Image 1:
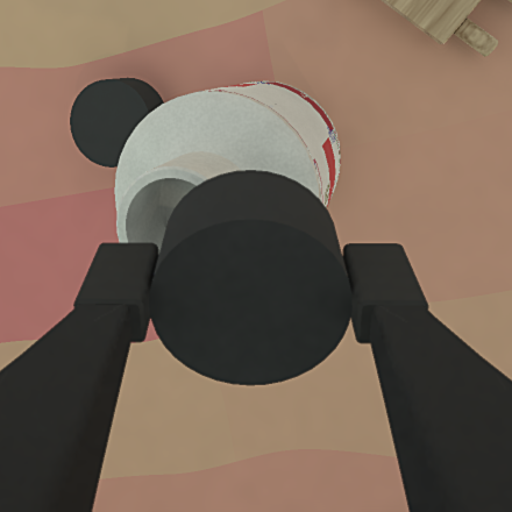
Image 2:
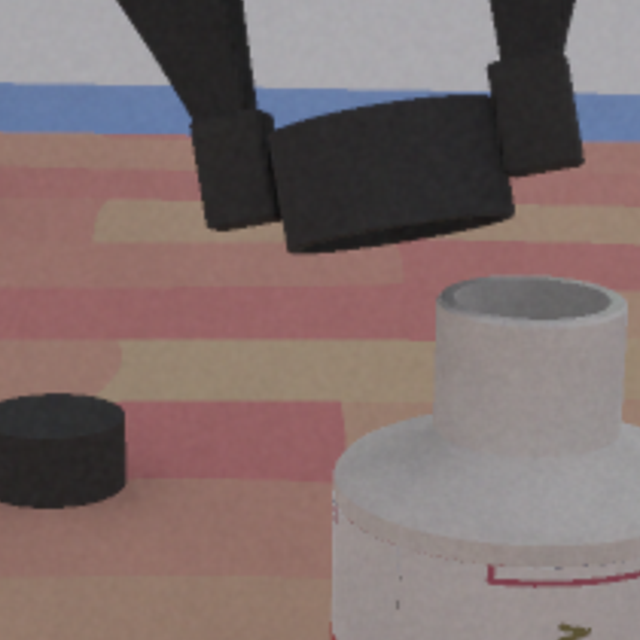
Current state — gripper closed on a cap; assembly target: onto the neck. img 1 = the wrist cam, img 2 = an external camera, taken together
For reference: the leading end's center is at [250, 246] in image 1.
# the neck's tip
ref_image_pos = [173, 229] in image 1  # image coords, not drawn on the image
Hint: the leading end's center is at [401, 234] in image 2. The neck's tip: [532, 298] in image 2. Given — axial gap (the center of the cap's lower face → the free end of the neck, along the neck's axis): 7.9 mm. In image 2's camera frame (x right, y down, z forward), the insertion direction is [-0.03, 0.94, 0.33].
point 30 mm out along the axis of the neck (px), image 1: [99, 289]
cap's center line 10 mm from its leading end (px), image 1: [250, 282]
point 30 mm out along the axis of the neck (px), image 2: [542, 78]
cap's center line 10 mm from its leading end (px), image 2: [389, 162]
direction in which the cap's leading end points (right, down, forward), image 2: [0.16, 0.99, 0.03]
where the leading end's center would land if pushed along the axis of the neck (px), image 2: [400, 290]
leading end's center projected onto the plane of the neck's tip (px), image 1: [260, 233]

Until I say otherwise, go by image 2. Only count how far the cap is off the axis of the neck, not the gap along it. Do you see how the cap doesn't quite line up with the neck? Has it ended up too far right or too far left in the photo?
It's ended up too far left.

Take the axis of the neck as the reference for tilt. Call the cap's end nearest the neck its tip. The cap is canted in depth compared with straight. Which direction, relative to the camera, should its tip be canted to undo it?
Away from the camera

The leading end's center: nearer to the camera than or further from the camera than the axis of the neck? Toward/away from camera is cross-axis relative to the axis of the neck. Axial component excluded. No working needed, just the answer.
further

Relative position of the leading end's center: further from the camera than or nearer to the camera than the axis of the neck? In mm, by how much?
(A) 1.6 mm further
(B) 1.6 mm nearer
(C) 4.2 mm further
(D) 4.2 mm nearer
A

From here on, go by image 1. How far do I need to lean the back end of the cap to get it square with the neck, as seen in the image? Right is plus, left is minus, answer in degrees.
-13°

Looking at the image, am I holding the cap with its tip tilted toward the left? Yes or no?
Yes

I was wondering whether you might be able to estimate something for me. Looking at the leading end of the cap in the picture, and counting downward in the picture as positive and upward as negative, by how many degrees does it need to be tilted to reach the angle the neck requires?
+16°

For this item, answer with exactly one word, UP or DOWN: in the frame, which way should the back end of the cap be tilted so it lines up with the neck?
UP
